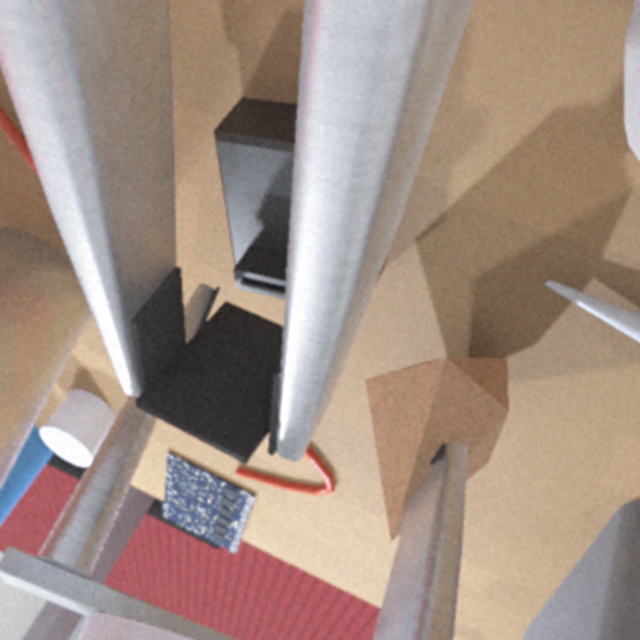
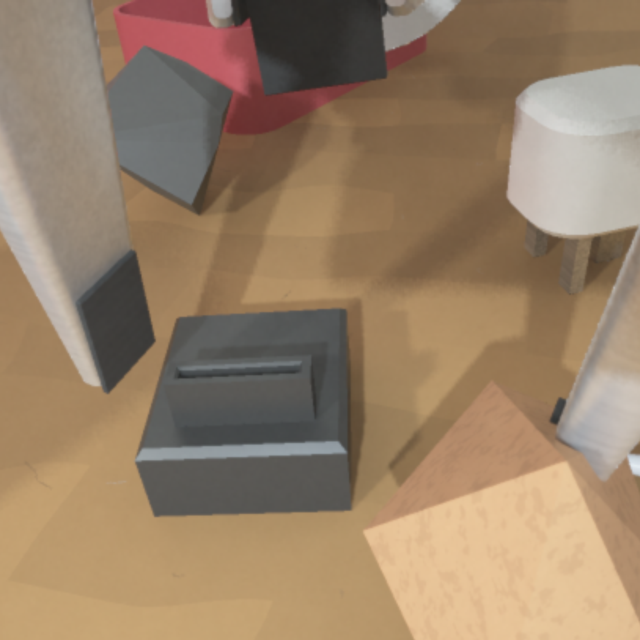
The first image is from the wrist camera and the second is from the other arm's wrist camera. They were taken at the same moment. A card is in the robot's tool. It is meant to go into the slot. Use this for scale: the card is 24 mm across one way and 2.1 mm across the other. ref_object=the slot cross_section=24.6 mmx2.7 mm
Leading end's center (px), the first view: (275, 325)
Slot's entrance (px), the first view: (280, 289)
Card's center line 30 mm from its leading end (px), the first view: (194, 424)
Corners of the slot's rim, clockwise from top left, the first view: (241, 277), (320, 295), (320, 303), (242, 284)
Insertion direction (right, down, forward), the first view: [0.45, -0.73, 0.52]
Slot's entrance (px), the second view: (238, 369)
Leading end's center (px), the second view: (325, 86)
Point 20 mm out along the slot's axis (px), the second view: (221, 283)
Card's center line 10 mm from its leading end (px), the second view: (316, 28)
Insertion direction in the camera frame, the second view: [0.09, 0.73, 0.67]
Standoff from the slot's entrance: 41.9 mm
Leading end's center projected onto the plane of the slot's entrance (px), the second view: (338, 275)
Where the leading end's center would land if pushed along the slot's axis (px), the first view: (347, 204)
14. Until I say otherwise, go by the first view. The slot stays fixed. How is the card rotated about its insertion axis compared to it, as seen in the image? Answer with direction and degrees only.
clockwise 7 degrees
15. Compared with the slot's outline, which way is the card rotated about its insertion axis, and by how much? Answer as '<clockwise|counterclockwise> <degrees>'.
clockwise 7
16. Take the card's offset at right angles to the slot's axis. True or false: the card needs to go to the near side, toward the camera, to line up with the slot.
False
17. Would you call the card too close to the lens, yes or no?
Yes
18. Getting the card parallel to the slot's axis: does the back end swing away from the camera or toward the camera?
Away
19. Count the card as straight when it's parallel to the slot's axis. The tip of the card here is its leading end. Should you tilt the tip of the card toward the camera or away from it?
toward
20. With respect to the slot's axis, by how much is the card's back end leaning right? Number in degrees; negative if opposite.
-7
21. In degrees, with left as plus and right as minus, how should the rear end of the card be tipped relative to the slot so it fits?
-7°
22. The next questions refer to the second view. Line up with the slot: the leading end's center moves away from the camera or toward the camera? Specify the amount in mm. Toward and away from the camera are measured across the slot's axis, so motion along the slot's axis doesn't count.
Toward, 30.7 mm
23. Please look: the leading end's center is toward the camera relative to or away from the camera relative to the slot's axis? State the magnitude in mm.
Away, 30.7 mm
